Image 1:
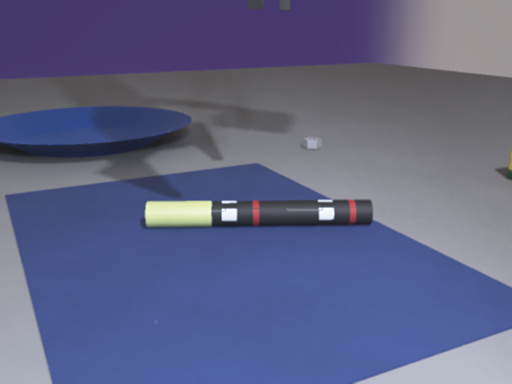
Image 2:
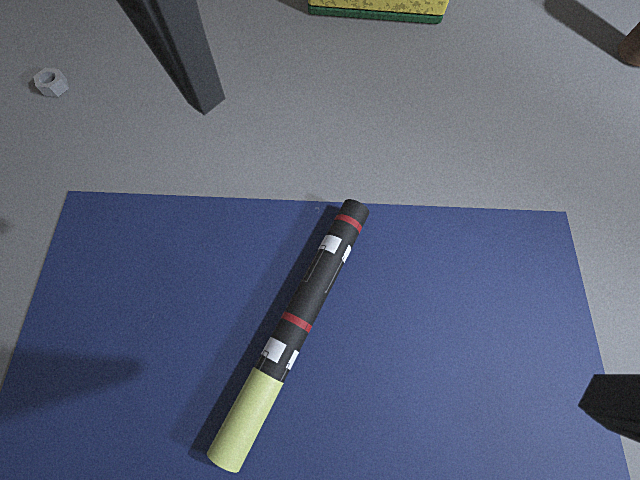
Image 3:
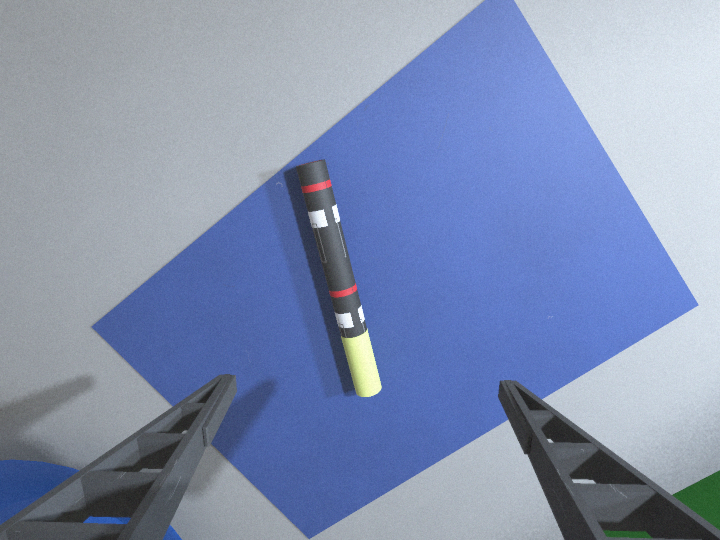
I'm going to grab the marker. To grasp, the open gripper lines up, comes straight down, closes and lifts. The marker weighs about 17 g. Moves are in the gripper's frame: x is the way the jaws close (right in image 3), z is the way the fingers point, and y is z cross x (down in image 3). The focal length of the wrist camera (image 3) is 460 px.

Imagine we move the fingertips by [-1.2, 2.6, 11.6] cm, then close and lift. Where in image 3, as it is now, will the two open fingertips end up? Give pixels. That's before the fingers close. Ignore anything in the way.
[274, 313] and [418, 315]

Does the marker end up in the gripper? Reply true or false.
false
